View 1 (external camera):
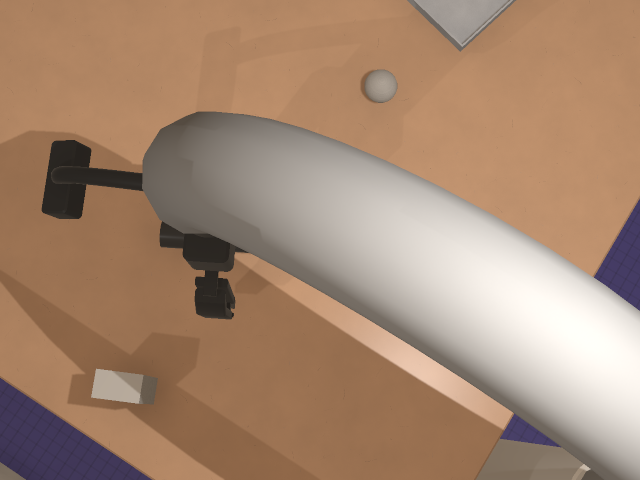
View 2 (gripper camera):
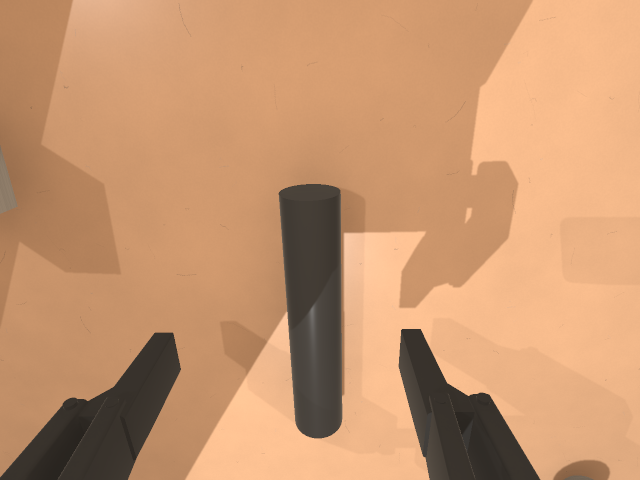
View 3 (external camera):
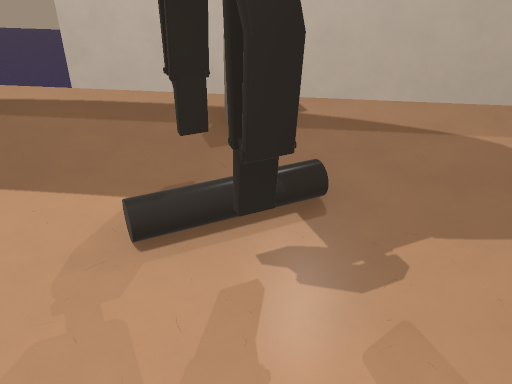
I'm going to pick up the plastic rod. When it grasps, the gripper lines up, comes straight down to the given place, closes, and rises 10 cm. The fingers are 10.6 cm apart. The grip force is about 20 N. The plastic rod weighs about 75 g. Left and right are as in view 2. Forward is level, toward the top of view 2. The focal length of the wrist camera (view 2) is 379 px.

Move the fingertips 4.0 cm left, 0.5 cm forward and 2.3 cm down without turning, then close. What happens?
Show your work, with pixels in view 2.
Open fingertips: (117, 315) and (316, 312)
Their height above the table: 1.0 cm
Way in: a finger hits the plastic rod at (316, 349).
Answer: A finger hits the plastic rod on the way in.

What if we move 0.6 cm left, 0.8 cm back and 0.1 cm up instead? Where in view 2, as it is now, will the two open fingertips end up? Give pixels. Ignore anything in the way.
(167, 366) and (386, 363)

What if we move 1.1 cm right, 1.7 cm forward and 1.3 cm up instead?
(186, 340) and (435, 337)

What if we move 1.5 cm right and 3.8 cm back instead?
(216, 410) and (422, 408)
